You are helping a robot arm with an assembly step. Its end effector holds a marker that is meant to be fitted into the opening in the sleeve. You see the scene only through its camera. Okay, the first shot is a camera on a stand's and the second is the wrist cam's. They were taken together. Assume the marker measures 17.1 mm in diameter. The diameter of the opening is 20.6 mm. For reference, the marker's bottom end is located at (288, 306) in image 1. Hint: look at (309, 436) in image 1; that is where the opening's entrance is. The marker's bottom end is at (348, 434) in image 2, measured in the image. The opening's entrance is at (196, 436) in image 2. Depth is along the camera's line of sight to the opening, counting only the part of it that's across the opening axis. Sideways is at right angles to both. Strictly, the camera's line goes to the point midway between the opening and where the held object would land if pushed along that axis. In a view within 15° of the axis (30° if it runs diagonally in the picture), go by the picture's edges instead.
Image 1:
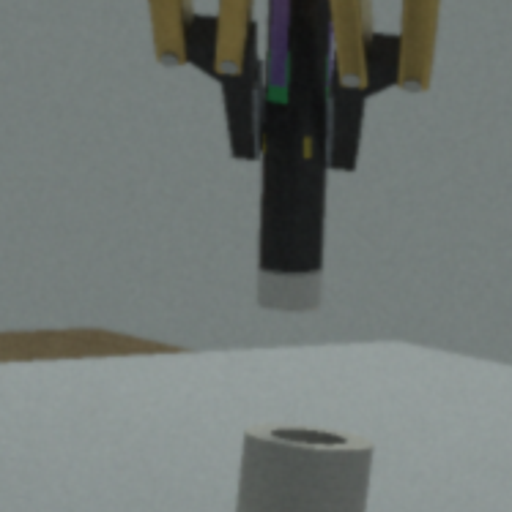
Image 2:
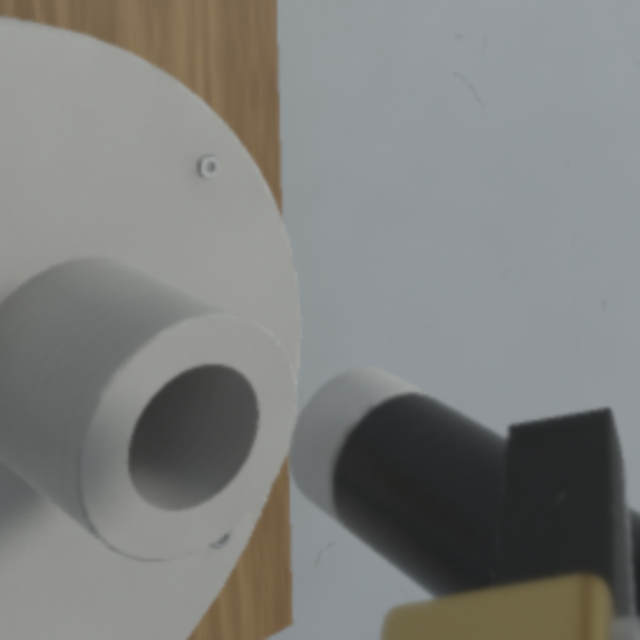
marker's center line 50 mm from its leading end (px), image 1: (296, 119)
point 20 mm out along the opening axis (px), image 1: (317, 362)
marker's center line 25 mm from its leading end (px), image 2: (466, 512)
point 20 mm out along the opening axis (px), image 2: (276, 485)
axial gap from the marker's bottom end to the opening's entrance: 33.3 mm
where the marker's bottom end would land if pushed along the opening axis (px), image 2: (205, 359)
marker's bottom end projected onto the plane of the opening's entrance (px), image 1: (274, 428)

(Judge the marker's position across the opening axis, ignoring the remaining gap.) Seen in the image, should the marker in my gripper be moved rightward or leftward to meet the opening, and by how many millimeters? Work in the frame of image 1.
Rightward, 9.2 mm

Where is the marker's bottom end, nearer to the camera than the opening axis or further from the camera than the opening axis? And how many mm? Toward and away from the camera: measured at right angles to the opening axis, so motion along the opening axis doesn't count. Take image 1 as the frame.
further, 5.9 mm

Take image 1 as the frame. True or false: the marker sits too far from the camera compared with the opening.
True

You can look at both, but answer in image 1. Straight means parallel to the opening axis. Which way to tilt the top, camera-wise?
Away from the camera.

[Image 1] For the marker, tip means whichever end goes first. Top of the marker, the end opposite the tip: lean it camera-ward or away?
Away

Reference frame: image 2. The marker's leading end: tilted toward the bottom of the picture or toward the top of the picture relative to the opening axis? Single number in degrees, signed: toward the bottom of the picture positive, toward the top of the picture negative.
-3.5
